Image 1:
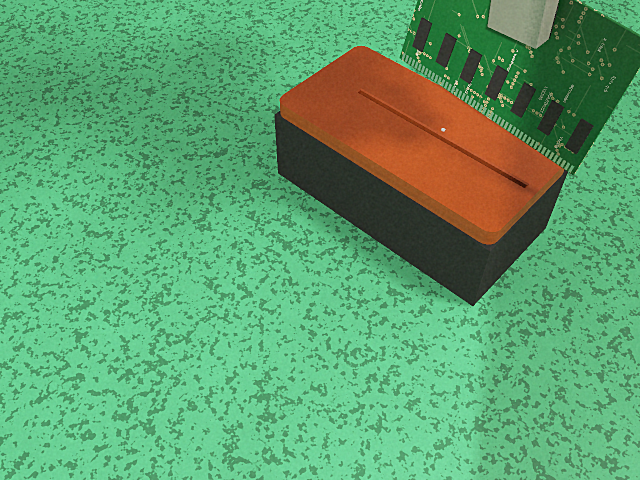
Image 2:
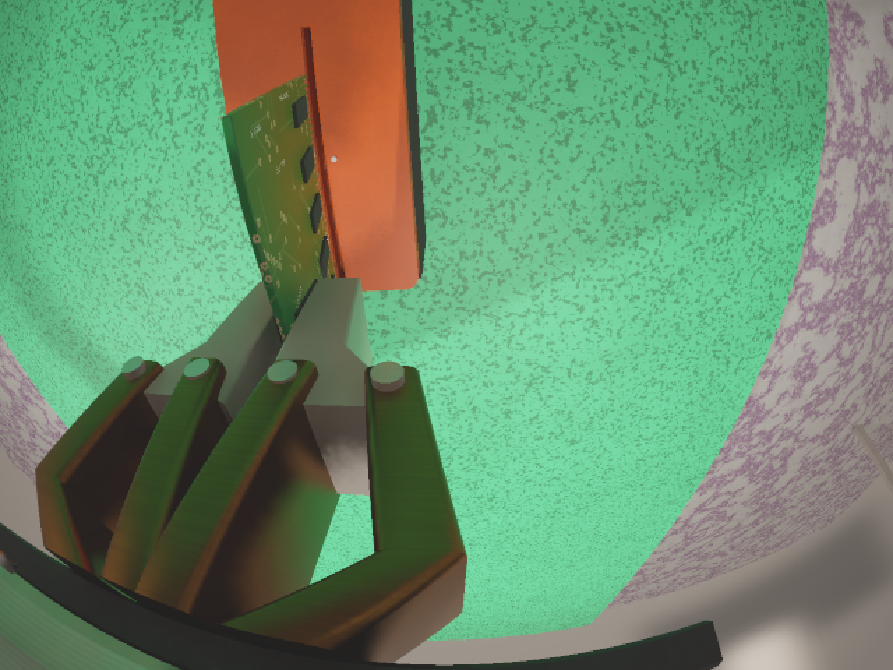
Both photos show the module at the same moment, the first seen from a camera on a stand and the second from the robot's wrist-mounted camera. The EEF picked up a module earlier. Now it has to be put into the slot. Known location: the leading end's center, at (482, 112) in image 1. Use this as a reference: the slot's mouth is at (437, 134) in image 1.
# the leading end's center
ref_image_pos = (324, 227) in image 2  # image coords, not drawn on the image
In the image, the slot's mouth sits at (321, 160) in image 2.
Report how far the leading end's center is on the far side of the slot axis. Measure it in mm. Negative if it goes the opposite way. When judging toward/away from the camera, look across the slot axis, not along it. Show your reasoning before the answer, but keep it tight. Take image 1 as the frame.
Image 1: leading end at (482, 112), slot at (437, 134)
Image 2: leading end at (324, 227), slot at (321, 160)
Let g be the gap along the axis, d the offset away from image 1's camera, and s the offset to the right in image 1
s ≈ 18.0 mm
In image 1 it looks 12.7 mm out along the axis: 0.75 g + 0.66 d - 0.02 s = 12.7
In image 2 it looks 12.0 mm out along the axis: 0.35 g - 0.94 d + 0.02 s = 12.0
Solving: g = 21.3 mm, d = -4.4 mm
Answer: -4.4

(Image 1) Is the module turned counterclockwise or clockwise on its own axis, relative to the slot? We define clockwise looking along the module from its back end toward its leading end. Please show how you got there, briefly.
Across its leading end, its midline runs from (404, 60) to (568, 171)
Matched to the slot, that would run from (402, 61) to (570, 170)
So it's rolled about 2° clockwise
Answer: clockwise

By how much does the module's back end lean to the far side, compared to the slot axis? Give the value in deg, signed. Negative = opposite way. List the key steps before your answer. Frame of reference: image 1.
Leading end at (482, 112)
30 mm back along its center line: (507, 56)
If it were straight, that would be at (495, 57)
The difference has a component of 4.3 px to the far side
At about 1.42 px/mm, that's 4.3 / 1.42 = 3.0 mm
Its back end leans asin(3.0 / 30) = 6° that way, so its leading end points to the near side
Answer: 6

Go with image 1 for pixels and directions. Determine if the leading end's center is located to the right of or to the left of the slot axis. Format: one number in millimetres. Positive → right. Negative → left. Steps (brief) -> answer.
Leading end at (482, 112), slot at (437, 134)
Gap along the axis ≈ 21.3 mm
Pushed straight in, it lands at (473, 147)
Its miss has a component of 38.2 px right
Scale that way ≈ 2.12 px/mm
Offset = 38.2 / 2.12 = 18.0 mm
Answer: 18.0
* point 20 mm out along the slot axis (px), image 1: (443, 102)
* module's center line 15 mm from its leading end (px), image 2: (320, 249)
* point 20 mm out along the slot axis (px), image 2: (303, 174)
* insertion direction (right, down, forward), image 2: [0.00, -0.59, 0.81]
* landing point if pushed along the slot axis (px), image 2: (340, 205)

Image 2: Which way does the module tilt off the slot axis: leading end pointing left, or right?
left
